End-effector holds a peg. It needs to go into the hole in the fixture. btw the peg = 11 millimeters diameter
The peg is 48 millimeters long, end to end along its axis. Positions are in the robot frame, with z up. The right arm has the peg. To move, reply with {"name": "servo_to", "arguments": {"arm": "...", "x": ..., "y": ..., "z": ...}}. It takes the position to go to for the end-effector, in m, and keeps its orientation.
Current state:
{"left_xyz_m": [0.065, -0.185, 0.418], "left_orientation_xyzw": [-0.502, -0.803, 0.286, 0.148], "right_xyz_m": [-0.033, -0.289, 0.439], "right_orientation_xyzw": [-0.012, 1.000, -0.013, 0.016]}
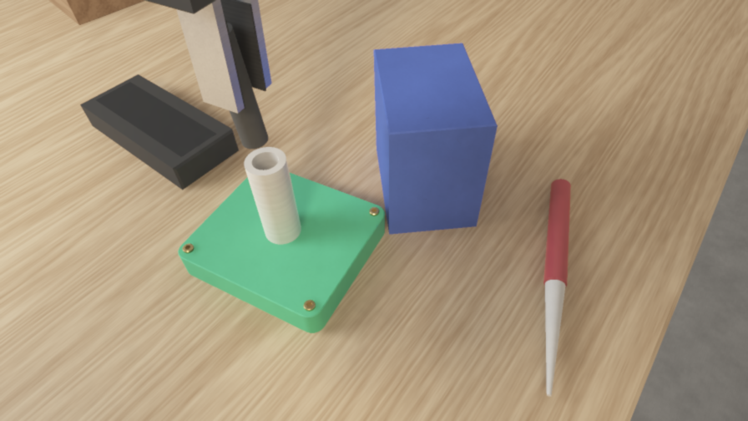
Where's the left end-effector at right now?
[0.065, -0.185, 0.418]
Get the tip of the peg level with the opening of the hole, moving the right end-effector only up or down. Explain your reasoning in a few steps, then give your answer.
Now at [-0.033, -0.289, 0.439]
Move by [0.000, 0.000, -0.011]
x: -0.033 + 0.000 = -0.033
y: -0.289 + 0.000 = -0.289
z: 0.439 - 0.011 = 0.428
So: {"name": "servo_to", "arguments": {"arm": "right", "x": -0.033, "y": -0.289, "z": 0.428}}
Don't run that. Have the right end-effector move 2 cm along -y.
{"name": "servo_to", "arguments": {"arm": "right", "x": -0.033, "y": -0.309, "z": 0.439}}
